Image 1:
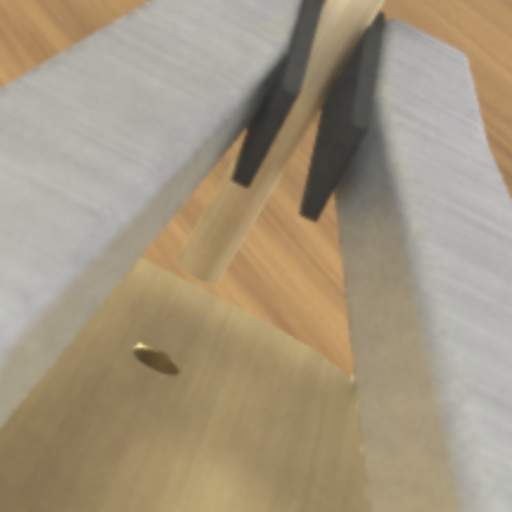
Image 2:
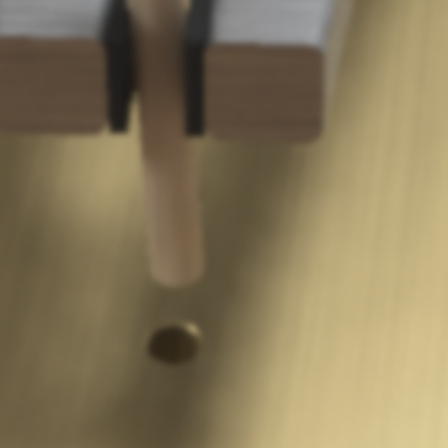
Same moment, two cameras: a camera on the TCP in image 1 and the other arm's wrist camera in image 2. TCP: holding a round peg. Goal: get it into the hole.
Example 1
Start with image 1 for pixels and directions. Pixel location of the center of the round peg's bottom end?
[198, 269]
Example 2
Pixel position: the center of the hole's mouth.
[156, 359]
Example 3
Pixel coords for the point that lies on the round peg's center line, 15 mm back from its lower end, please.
[276, 136]
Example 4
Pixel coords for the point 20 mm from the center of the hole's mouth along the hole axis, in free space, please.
[253, 176]
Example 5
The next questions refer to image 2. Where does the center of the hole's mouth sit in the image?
[173, 343]
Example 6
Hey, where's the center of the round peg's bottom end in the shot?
[177, 268]
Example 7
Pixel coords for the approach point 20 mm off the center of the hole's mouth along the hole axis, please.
[168, 181]
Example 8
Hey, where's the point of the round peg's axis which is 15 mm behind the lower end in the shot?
[167, 135]
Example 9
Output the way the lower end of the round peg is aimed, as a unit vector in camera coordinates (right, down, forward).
[0.12, 0.76, 0.64]
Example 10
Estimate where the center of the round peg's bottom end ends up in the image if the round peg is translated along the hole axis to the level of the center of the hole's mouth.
[179, 344]
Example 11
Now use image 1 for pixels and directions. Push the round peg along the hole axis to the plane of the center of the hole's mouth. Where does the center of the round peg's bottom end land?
[152, 356]
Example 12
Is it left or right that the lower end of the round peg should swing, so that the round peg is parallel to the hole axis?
right
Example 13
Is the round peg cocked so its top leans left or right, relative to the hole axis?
right
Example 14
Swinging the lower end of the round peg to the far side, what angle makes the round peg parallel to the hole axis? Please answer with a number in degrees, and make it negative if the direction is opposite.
-3
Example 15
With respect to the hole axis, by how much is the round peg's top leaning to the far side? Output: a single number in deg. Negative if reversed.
-3
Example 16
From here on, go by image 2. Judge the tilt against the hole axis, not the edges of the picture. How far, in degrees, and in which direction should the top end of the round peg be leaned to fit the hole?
2° to the right
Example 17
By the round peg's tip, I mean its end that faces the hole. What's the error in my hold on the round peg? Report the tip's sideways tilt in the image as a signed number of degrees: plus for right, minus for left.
2°
